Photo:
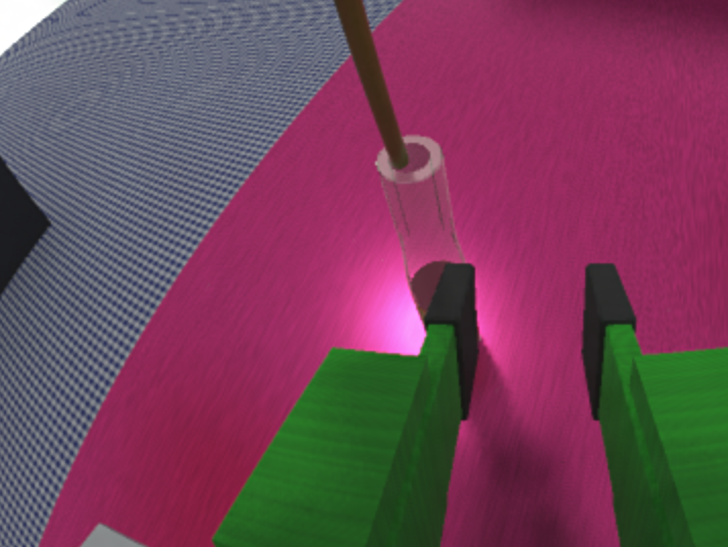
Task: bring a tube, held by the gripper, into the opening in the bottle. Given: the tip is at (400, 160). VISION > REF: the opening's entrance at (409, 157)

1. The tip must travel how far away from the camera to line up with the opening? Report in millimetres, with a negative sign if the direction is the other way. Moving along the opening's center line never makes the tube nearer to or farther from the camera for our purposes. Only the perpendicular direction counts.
3.0
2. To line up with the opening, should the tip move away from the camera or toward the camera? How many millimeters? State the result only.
3.0 mm away
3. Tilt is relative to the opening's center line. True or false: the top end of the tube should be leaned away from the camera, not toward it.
True
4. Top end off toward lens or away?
toward
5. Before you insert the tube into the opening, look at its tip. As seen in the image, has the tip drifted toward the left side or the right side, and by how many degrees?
The right side, 3 degrees
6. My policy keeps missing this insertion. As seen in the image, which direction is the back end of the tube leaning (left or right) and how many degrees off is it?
Left, 3 degrees
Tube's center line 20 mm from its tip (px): (383, 112)
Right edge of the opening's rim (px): (429, 152)
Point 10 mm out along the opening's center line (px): (402, 127)
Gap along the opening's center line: 2.5 mm
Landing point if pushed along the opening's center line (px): (401, 167)
